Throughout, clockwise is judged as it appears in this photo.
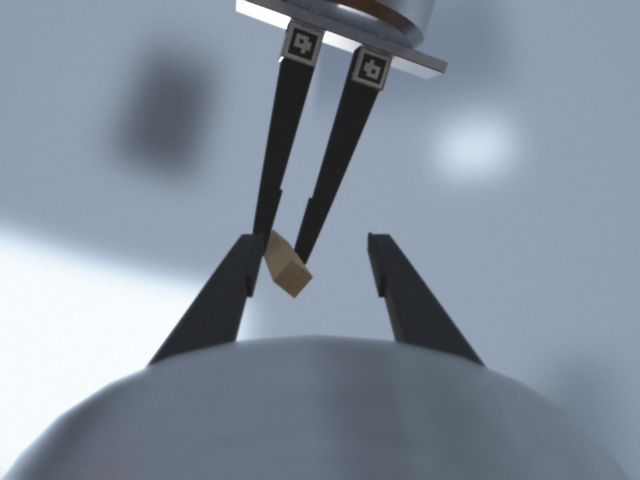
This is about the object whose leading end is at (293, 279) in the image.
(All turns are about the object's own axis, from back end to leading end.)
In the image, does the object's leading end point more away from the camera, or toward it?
toward
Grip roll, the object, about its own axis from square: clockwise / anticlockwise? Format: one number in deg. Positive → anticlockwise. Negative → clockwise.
-24.8
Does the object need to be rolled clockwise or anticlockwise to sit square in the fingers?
anticlockwise
